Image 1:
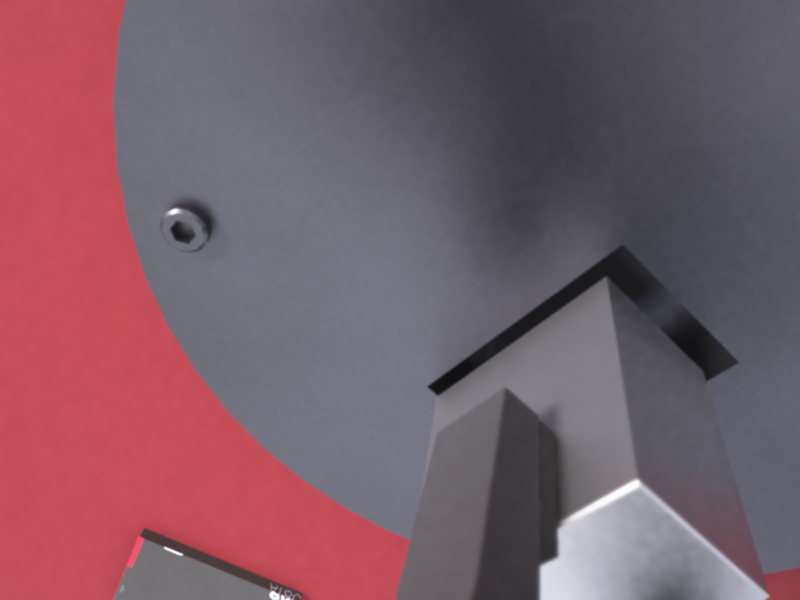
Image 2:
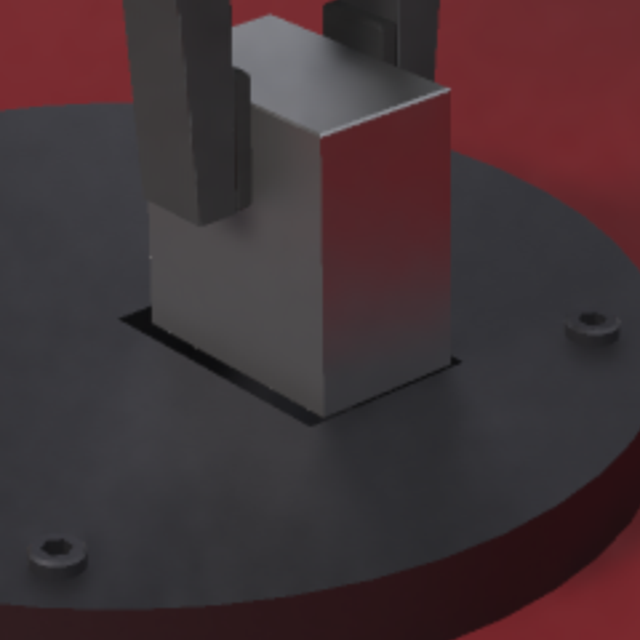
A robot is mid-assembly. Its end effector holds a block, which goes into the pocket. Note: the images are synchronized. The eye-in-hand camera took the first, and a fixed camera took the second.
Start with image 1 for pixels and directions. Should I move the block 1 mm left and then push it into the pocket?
Not yet. That move goes the wrong way. Shift the block 1 mm right. Then push it straight in.
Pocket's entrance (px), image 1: (575, 375)
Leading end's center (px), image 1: (564, 383)
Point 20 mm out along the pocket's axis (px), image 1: (584, 496)
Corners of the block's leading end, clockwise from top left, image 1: (436, 395), (606, 275), (702, 369), (529, 472)
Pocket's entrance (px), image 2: (286, 340)
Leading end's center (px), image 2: (298, 345)
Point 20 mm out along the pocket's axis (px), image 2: (284, 171)
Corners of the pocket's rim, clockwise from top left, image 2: (117, 318), (265, 261), (463, 362), (310, 427)
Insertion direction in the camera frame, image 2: [0.06, 0.95, 0.30]
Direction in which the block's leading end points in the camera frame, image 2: [0.06, 0.95, 0.30]
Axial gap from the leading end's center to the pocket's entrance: 0 mm
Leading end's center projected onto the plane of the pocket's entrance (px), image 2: (298, 346)
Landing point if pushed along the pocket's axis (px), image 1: (563, 382)
